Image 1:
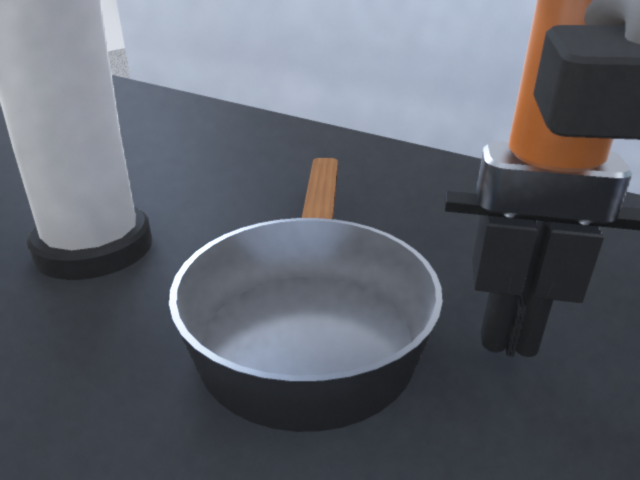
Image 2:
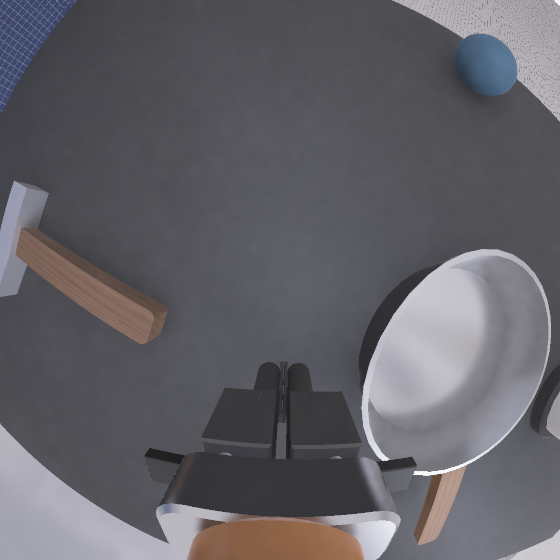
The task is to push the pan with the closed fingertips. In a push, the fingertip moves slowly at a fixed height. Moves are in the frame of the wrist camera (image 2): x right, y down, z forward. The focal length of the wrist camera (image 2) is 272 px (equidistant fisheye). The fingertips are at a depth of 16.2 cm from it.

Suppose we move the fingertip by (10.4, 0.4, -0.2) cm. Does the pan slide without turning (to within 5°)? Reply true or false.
true

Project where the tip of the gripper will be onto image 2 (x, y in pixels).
(434, 374)

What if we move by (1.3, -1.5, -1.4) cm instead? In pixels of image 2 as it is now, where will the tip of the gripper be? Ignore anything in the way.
(307, 362)
